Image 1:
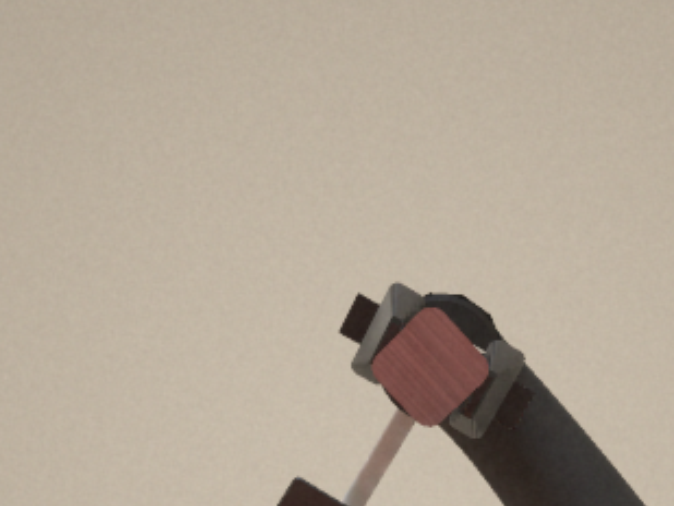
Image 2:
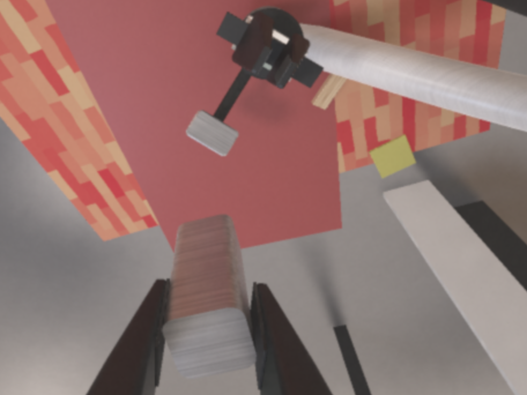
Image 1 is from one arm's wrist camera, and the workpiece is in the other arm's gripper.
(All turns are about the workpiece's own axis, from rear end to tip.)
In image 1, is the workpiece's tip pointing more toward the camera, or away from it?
Toward
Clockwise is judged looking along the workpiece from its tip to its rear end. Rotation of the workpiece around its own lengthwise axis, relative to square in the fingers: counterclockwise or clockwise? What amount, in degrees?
Clockwise, 18°
